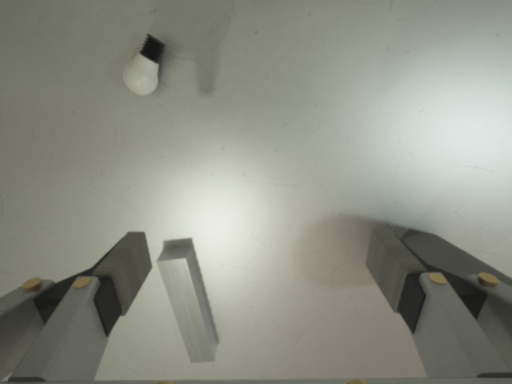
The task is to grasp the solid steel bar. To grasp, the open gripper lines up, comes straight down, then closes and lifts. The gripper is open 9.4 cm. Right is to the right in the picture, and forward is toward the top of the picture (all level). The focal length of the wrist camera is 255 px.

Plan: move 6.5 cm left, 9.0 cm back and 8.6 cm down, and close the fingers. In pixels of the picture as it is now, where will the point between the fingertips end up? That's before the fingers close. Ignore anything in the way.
[183, 276]

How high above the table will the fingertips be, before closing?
0.8 cm

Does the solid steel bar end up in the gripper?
Yes

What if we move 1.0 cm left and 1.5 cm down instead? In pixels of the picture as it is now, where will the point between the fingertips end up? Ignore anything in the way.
[237, 230]

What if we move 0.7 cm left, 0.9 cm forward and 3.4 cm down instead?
[244, 196]

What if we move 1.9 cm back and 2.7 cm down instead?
[257, 248]

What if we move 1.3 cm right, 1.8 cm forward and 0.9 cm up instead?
[294, 223]

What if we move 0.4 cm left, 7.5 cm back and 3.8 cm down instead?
[251, 308]

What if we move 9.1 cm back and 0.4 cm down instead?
[257, 374]

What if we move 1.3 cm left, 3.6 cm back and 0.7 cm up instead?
[229, 322]
